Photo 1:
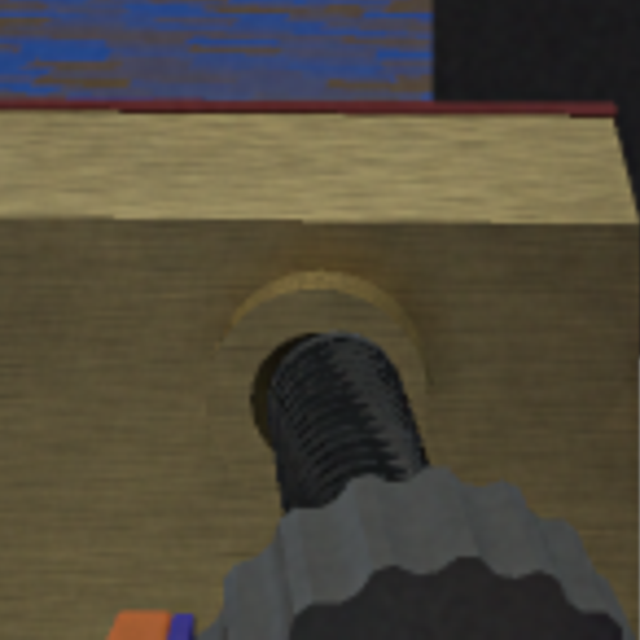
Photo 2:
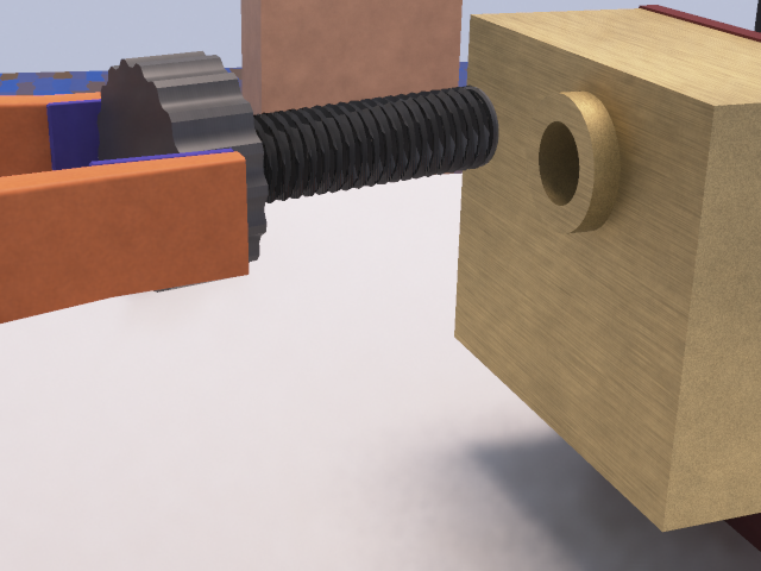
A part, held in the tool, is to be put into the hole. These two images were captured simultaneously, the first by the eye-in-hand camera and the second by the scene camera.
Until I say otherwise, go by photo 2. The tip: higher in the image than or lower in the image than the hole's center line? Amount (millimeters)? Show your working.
Tip at x=476, y=126, hole at x=558, y=163
Gap along the axis ≈ 20.6 mm
Pushed straight in, it lands at x=571, y=119
Its miss has a component of 42.7 px up in the image
Scale that way ≈ 5.05 px/mm
Offset = 42.7 / 5.05 = 8.5 mm
=> 8.5 mm higher

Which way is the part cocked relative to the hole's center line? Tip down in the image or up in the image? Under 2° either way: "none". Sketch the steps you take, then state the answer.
Tip at x=476, y=126
30 mm back along its center line: x=340, y=147
If it were straight, that would be at x=326, y=136
The difference has a component of 11.7 px down in the image
At about 5.57 px/mm, that's 11.7 / 5.57 = 2.1 mm
Its back end leans asin(2.1 / 30) = 4° that way, so its tip points up in the image
=> up

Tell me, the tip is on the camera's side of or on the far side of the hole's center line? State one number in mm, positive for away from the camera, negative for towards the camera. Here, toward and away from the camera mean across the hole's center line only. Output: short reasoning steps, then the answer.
Photo 2: tip at x=476, y=126, hole at x=558, y=163
Photo 1: tip at x=333, y=396, hole at x=317, y=400
Let g be the gap along the axis, d the offset away from photo 2's camera, and s the offset downward in photo 2
s ≈ -8.5 mm
In photo 2 it looks 15.0 mm out along the axis: 0.88 g + 0.47 d + 0.01 s = 15.0
In photo 1 it looks 1.8 mm across the axis (right is positive): -0.89 d + 0.46 s = 1.8
Solving: g = 20.6 mm, d = -6.4 mm
=> -6.4

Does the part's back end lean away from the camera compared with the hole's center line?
no
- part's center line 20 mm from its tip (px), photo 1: x=356, y=485
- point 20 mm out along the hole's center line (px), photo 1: x=301, y=479
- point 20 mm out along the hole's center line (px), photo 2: x=468, y=171
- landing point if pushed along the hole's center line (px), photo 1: x=347, y=322

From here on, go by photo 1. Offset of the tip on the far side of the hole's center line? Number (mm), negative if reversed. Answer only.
-10.4

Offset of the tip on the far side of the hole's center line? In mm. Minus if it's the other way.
-10.4

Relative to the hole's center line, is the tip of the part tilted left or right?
left

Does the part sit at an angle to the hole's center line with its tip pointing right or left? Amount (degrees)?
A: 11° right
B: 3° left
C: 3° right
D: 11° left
D
